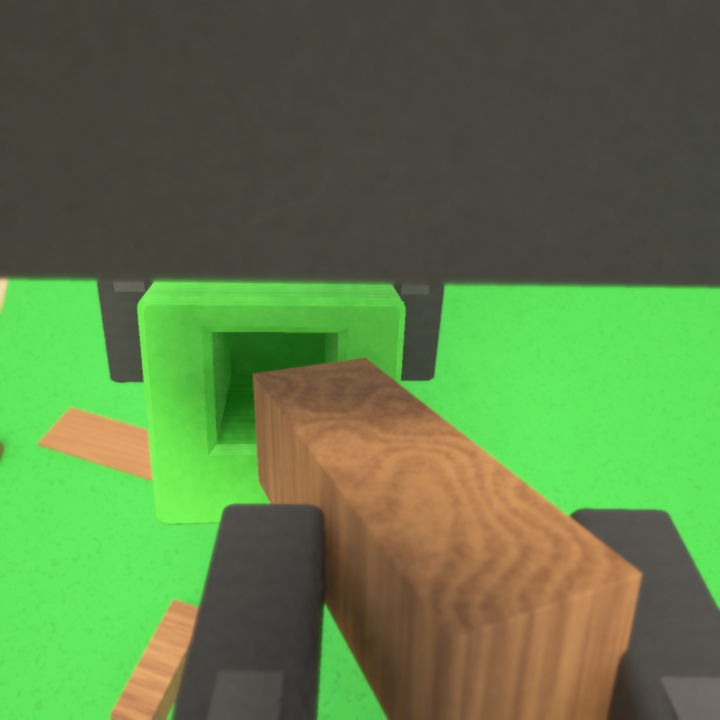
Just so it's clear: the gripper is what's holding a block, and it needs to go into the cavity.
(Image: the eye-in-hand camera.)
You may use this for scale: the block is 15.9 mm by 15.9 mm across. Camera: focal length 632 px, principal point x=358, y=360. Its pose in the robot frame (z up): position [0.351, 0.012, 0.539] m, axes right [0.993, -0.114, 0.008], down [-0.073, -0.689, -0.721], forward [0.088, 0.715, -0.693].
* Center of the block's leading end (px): x=312, y=419
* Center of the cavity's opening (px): x=276, y=393
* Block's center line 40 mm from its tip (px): x=473, y=612
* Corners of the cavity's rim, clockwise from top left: x=210, y=334, x=339, y=335, x=335, y=446, x=216, y=448
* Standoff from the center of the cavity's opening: 6.5 mm
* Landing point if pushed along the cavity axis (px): x=310, y=399
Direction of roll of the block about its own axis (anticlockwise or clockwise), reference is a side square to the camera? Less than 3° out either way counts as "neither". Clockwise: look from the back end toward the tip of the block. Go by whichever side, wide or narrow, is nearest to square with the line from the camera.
Clockwise
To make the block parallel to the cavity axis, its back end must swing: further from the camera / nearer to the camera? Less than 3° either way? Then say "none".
none
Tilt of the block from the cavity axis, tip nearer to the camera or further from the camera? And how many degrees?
Further, 1°
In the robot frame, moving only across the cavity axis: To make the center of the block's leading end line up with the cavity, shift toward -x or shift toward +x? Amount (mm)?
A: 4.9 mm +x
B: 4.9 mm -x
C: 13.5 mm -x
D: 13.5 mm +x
B
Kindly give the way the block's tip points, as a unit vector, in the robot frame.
[-0.30, 0.88, -0.36]
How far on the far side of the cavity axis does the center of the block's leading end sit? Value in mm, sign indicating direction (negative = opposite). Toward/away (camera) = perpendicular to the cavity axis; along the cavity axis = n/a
1.2
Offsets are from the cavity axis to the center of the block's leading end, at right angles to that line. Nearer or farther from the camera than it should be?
farther
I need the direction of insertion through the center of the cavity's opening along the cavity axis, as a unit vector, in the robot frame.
[0.00, 0.92, -0.38]
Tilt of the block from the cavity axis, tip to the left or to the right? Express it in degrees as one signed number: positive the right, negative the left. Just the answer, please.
-17
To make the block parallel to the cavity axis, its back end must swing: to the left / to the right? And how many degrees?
Left, 17°
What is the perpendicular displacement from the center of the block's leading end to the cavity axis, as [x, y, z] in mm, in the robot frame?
[-4.9, 0.5, 1.3]
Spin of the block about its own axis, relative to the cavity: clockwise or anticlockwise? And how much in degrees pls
Anticlockwise, 2°
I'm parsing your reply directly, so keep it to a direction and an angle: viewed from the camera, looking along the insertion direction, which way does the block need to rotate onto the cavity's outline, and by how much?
clockwise 2°
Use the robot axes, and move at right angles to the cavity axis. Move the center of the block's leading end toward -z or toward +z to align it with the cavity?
+z
